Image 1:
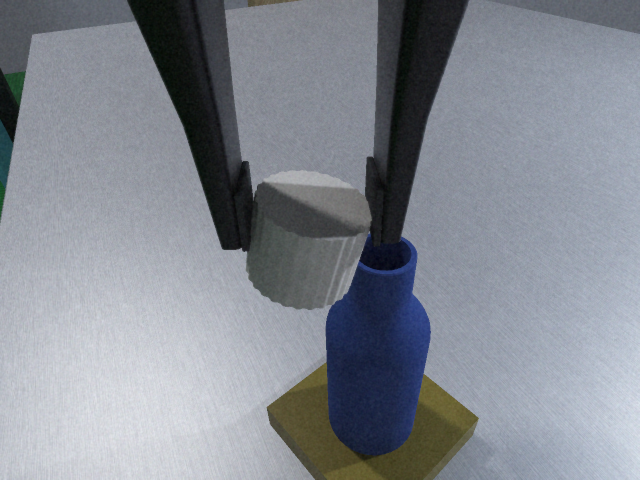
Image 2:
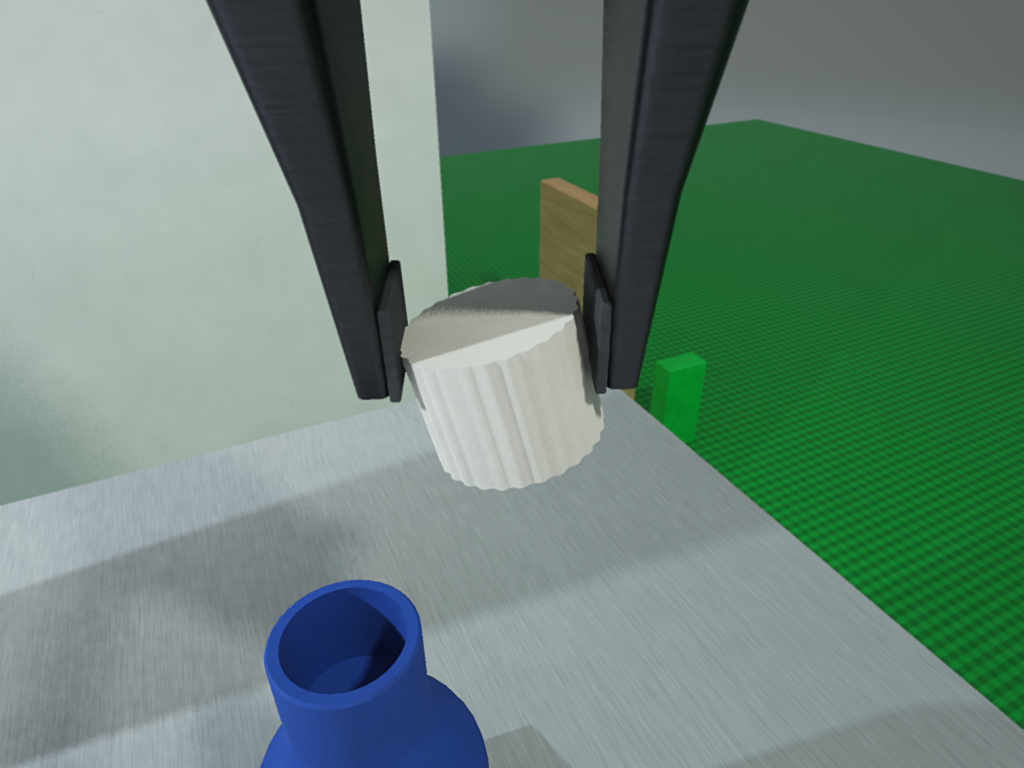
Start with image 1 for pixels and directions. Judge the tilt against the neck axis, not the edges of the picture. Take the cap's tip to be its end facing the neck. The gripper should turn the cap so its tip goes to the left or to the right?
So the tip goes to the right.

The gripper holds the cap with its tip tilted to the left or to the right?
The tip is tilted to the left.

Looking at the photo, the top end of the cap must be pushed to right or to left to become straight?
left

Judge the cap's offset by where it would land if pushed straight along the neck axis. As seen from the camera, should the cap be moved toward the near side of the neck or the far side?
far

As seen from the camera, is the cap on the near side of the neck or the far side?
near

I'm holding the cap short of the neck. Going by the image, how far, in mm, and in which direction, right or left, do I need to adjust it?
25 mm, right
